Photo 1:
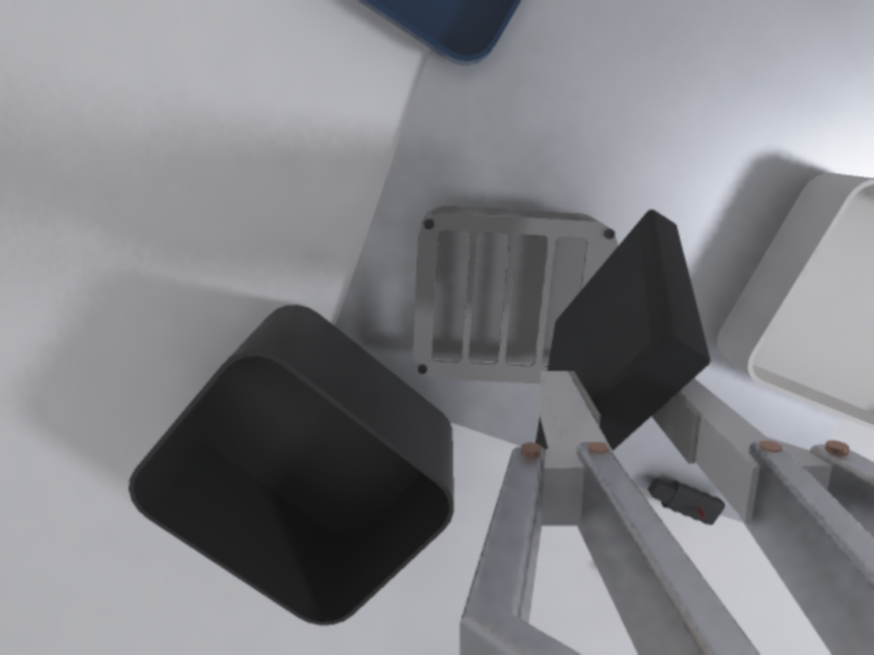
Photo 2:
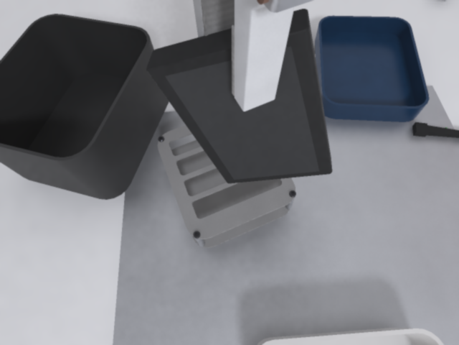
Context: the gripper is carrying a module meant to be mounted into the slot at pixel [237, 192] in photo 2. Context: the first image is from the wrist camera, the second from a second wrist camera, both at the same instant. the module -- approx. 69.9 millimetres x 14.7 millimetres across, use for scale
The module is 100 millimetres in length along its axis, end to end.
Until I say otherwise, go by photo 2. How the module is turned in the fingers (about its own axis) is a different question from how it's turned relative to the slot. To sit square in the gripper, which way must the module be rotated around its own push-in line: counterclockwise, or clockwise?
It must be rotated counterclockwise, by 29.4 degrees.
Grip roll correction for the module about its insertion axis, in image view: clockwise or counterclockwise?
counterclockwise
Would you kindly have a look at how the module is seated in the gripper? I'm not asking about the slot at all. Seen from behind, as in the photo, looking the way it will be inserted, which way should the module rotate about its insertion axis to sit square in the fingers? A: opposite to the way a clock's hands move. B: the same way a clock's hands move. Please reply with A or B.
A
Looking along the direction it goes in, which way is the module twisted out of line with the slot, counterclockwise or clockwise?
It's twisted 27.5° clockwise out of line.
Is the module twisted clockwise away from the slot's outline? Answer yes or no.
Yes
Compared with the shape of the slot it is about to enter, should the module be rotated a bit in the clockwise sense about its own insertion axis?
No
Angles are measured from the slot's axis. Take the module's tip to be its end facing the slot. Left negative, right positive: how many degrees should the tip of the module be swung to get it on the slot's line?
-17.6°
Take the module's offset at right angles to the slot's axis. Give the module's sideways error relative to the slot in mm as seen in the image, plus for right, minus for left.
+27.3 mm
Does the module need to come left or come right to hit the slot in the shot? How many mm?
Left, 27.3 mm
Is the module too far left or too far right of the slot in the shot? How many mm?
Right, 27.3 mm
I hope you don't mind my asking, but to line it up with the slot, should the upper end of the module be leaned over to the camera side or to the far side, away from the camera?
Camera side
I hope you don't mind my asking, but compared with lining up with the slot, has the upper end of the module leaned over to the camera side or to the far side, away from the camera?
Far side
